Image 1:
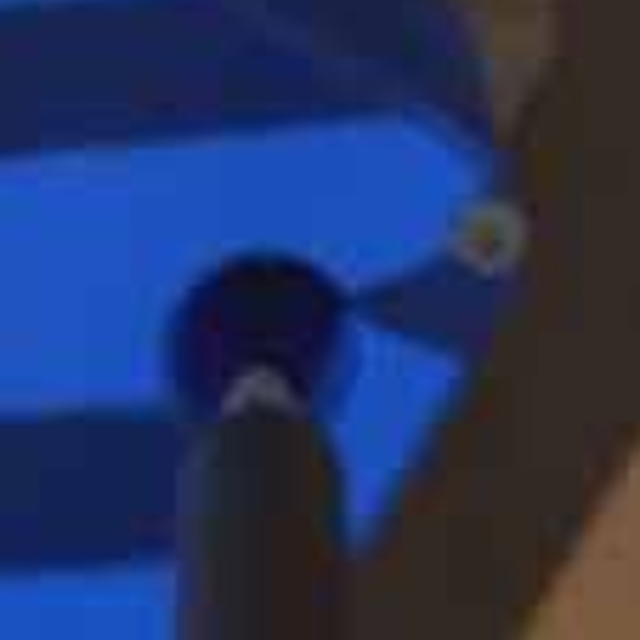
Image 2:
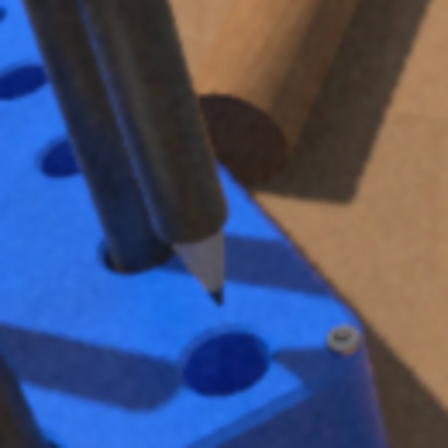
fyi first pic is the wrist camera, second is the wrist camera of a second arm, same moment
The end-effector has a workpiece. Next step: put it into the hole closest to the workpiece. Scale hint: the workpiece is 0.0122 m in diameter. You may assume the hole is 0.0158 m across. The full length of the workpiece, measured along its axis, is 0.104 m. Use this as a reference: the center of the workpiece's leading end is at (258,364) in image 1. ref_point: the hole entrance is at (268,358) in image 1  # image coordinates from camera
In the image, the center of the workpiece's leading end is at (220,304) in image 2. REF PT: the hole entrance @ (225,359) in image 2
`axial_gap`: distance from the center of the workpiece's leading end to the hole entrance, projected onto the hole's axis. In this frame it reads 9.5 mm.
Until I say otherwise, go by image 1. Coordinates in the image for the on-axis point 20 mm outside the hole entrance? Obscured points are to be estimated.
(266,472)
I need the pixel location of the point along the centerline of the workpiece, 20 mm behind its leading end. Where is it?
(262,494)
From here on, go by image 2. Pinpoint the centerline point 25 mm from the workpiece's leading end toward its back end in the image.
(183,191)
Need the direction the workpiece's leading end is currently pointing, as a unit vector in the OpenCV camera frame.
[0.10, 0.63, 0.77]
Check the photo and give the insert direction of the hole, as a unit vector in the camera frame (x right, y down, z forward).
[0.11, 0.66, 0.74]
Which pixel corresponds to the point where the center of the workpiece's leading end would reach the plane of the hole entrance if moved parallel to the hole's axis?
(232,344)
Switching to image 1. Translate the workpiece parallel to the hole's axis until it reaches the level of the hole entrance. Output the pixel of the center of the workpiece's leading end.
(259,314)
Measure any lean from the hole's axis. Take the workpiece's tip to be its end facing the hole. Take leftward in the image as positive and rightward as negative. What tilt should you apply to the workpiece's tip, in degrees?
-2°
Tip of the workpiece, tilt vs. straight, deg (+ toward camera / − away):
2°
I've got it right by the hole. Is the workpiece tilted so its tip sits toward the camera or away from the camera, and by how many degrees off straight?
Tip toward the camera, 2°
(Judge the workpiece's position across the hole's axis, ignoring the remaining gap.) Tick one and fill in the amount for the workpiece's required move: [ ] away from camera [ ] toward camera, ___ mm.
Away from camera, 3 mm
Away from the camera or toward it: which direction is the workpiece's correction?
Away from the camera.
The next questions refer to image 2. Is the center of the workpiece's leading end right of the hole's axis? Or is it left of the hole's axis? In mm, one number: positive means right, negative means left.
+2
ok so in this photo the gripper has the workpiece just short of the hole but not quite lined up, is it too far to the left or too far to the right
too far to the right
